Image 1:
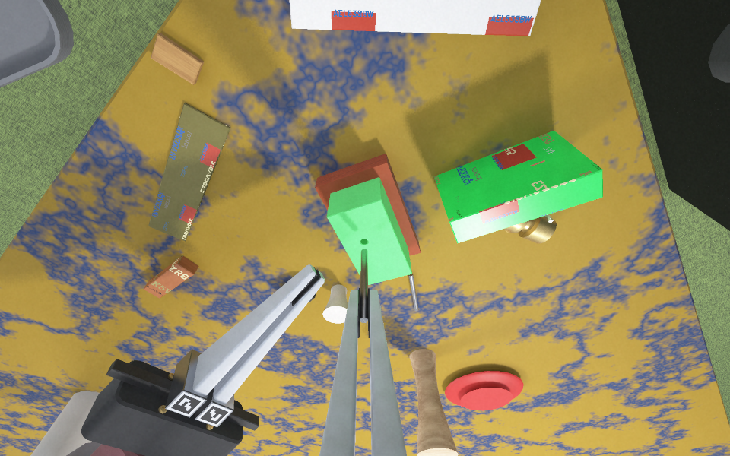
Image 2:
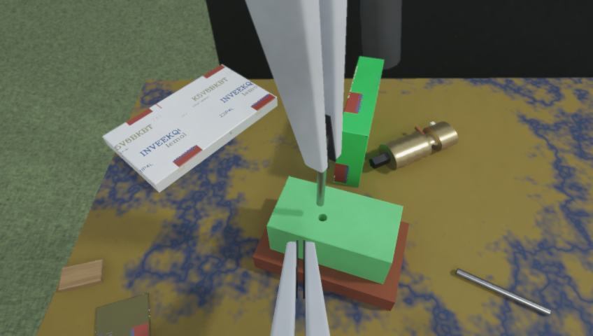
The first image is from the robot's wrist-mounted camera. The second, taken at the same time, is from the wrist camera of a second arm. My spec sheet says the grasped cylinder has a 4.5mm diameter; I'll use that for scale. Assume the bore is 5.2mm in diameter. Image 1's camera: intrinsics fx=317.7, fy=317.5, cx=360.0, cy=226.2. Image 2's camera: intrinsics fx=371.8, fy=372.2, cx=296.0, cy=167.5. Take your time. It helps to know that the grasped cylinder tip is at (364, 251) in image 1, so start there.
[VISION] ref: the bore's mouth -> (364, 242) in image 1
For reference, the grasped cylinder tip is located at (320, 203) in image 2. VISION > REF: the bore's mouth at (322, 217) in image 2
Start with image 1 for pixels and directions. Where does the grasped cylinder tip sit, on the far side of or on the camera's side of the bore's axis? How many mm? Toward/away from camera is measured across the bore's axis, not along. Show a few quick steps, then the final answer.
Image 1: tip at (364, 251), bore at (364, 242)
Image 2: tip at (320, 203), bore at (322, 217)
Let g be the gap along the axis, d the offset away from image 1's camera, and s the offset to the right in image 1
s ≈ 0.1 mm
In image 1 it looks 6.3 mm out along the axis: 0.65 g + 0.76 d = 6.3
In image 2 it looks 7.7 mm out along the axis: 0.52 g - 0.48 d + 0.7 s = 7.7
Solving: g = 12.5 mm, d = -2.4 mm
=> 2.4 mm to the camera's side

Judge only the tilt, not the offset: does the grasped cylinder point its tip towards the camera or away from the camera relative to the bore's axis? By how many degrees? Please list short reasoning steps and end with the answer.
If it were straight, the grasped cylinder would be seen about 42° from end-on
It's seen about 42° from end-on
Its rear end leans 42 - 42 = 0°
=> 0 degrees
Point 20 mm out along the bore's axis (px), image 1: (364, 261)
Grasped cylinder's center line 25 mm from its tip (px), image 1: (364, 279)
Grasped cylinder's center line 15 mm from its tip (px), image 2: (321, 187)
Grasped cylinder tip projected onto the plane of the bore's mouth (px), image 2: (319, 214)
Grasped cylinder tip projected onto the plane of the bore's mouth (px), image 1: (364, 239)
